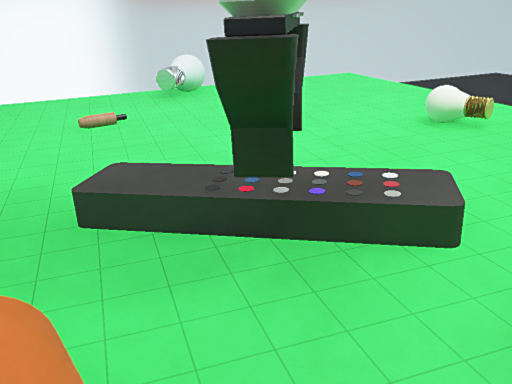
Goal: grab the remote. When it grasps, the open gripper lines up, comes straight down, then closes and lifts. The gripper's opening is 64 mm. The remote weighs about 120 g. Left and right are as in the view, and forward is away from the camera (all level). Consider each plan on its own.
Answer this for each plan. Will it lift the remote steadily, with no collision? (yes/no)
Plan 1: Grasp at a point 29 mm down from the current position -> yes
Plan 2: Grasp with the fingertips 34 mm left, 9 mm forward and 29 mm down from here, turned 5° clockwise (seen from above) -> yes
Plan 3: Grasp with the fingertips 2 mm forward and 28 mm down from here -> yes
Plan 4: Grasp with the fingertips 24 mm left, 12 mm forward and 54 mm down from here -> no
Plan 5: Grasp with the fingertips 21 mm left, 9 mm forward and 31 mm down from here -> yes
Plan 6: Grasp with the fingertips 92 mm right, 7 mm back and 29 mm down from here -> no
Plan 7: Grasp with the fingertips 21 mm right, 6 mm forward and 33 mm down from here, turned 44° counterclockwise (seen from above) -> no
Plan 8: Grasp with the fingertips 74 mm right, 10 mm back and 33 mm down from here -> yes
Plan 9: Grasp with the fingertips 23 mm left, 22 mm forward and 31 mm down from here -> no
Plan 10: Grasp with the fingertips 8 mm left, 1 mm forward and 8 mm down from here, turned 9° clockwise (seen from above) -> no
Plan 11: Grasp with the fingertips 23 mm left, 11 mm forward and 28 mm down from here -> yes
